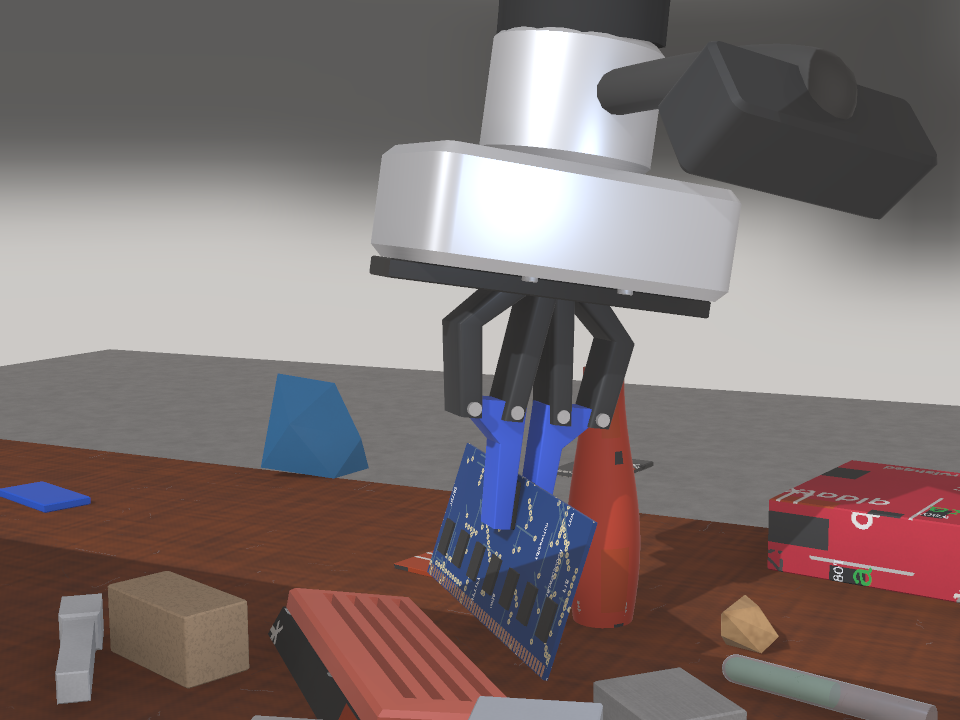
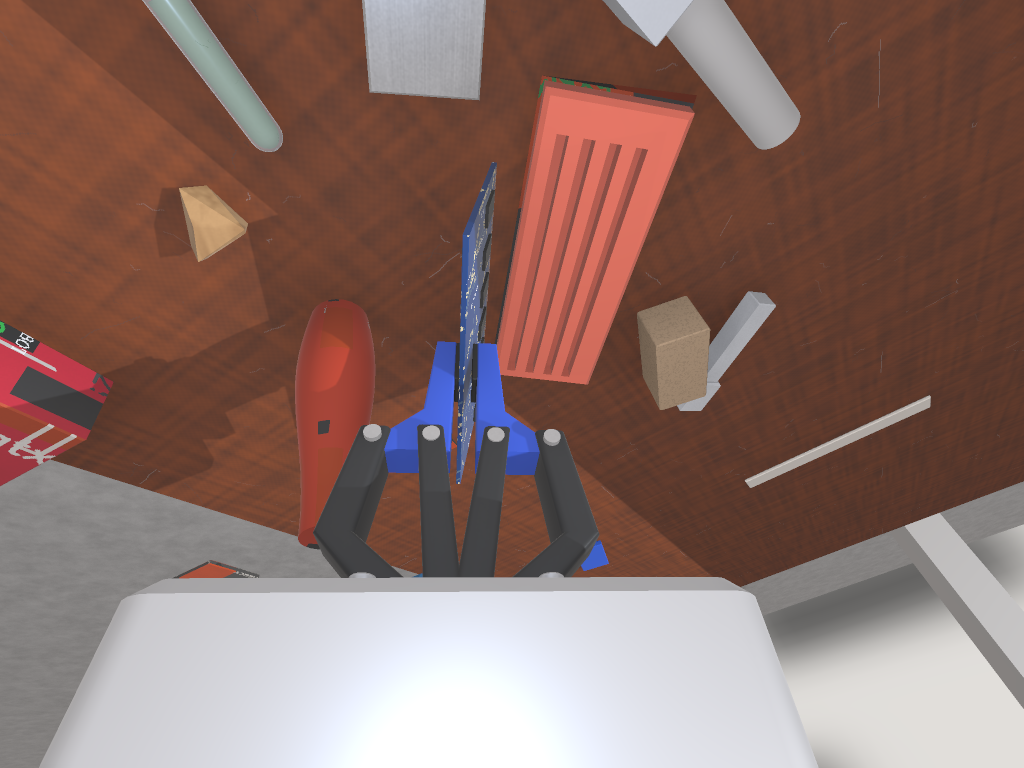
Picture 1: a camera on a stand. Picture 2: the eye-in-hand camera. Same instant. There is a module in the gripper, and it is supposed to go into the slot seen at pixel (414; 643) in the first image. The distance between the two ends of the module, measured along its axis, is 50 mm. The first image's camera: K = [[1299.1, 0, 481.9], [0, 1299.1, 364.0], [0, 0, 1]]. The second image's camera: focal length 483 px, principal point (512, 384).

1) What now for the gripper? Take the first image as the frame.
Swing the module's back end 7° left, pivoting on its leading end. Turn it 4° clockwise, as seen from its back end. Shift the module 20.2 mm left and 16.9 mm closer to the camera. Then slide it straight in.
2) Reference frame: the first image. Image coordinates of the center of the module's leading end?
(480, 620)
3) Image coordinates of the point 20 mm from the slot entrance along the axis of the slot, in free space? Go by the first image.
(425, 582)
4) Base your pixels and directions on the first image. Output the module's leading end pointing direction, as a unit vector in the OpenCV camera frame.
[-0.29, 0.95, 0.06]
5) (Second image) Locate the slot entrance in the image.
(553, 278)
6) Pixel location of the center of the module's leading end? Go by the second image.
(485, 298)
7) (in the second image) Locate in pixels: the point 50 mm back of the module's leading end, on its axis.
(461, 388)
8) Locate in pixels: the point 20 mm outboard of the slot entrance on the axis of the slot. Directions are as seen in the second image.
(556, 311)
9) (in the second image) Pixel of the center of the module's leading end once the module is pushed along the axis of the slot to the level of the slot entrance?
(486, 288)
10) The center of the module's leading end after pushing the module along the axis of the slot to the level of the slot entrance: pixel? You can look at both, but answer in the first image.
(477, 639)
